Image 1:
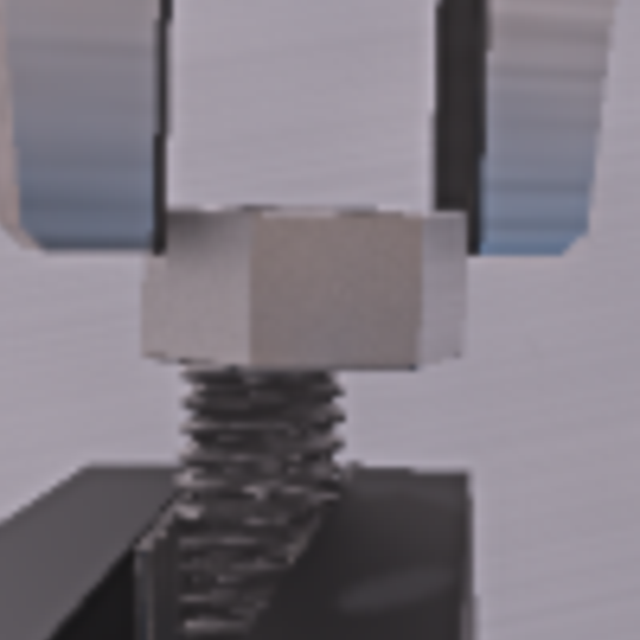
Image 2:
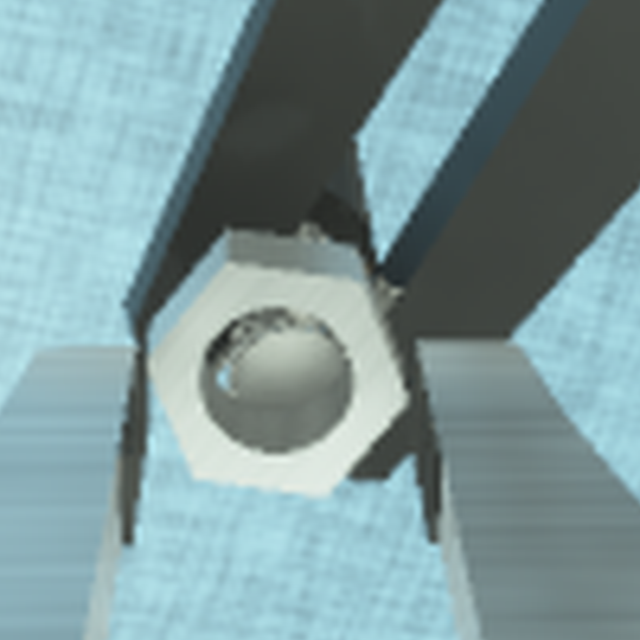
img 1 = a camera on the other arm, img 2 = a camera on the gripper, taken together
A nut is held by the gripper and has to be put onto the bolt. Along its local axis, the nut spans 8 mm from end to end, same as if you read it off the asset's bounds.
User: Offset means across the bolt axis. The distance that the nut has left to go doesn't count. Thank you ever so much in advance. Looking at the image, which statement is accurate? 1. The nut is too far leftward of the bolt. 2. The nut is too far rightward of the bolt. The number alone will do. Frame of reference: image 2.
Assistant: 1

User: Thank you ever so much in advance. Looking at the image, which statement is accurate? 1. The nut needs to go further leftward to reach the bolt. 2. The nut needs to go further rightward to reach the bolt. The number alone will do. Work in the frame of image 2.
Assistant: 2

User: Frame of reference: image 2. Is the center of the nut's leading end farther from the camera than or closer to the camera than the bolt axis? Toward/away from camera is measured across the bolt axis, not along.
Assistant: Closer

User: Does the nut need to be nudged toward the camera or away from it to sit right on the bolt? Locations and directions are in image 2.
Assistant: Away from it
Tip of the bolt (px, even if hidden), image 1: [264, 354]
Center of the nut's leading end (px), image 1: [307, 358]
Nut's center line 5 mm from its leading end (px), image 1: [309, 270]
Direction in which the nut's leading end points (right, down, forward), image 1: [-0.03, 1.00, 0.01]
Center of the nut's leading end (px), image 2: [275, 340]
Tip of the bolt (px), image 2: [293, 388]
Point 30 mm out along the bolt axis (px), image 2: [300, 569]
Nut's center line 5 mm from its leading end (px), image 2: [276, 363]
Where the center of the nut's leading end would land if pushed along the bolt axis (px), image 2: [275, 339]
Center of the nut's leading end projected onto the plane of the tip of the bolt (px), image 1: [306, 360]
